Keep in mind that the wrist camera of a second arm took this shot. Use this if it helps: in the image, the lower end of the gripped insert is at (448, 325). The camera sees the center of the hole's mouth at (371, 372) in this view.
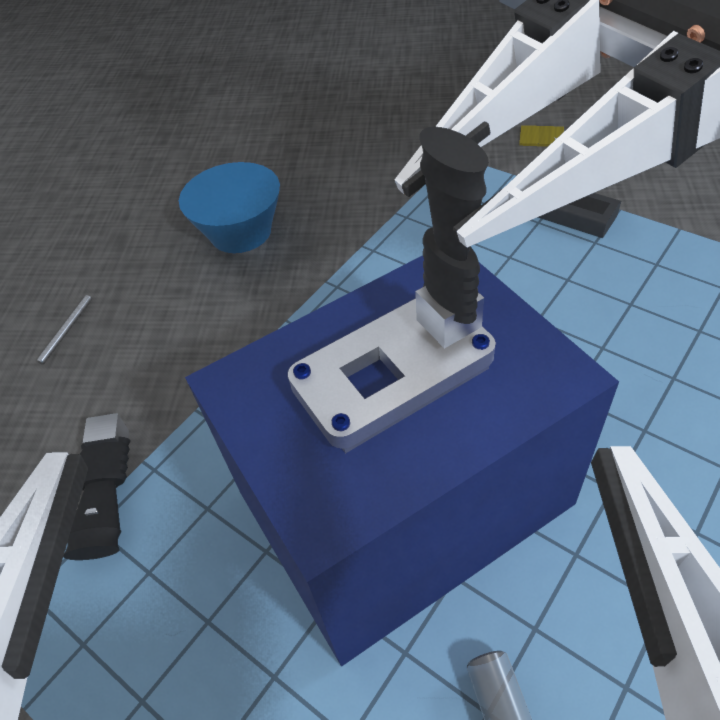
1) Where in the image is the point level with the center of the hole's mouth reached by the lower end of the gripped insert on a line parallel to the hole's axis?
(448, 330)

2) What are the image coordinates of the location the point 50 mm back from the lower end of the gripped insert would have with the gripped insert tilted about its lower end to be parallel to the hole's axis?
(451, 217)

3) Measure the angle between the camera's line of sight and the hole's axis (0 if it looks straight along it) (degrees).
38.2°

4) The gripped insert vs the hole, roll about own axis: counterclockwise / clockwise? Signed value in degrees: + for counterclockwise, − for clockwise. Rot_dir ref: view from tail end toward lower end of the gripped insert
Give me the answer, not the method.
0.0

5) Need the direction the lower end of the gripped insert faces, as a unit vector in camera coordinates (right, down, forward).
[0.09, 0.63, 0.77]

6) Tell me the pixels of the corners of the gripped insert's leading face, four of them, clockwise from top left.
(418, 321), (452, 302), (480, 328), (444, 348)

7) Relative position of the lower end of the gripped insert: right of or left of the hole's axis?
right

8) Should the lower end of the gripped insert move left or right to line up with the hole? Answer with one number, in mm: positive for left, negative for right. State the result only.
+28.5

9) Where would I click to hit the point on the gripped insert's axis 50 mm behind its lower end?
(451, 217)

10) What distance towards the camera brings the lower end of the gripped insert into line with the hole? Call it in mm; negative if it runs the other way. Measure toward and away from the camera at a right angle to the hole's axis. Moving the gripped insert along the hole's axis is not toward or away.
+17.8

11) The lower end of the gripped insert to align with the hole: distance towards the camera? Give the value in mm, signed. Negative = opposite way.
+17.8

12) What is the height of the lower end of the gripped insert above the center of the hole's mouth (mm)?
3.3 mm

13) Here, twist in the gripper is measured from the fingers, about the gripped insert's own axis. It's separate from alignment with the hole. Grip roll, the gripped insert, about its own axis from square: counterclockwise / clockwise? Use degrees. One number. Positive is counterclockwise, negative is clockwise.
0.0
